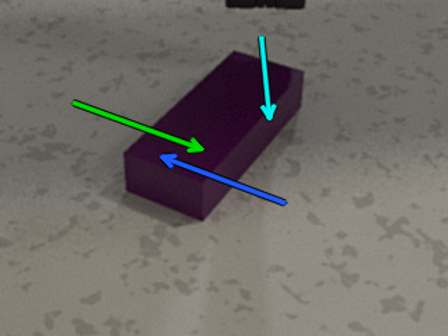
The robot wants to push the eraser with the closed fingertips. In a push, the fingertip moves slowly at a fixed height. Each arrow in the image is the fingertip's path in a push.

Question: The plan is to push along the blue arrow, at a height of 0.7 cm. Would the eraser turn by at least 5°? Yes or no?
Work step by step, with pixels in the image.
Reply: The push goes from (284, 202) to (162, 157).
In the image, it goes mostly left.
The center of mass is at (219, 127).
The push's line passes below the center of mass.
Pushing left, below the center of mass, turns it clockwise.
Answer: Yes
